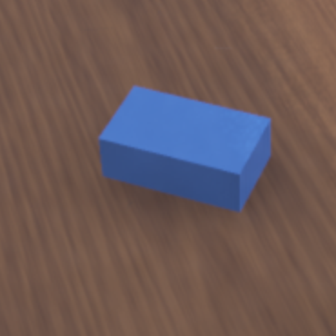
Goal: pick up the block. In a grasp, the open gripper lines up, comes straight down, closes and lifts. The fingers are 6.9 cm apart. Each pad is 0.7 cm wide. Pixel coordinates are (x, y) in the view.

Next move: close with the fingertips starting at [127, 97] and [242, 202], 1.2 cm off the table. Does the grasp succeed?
Yes
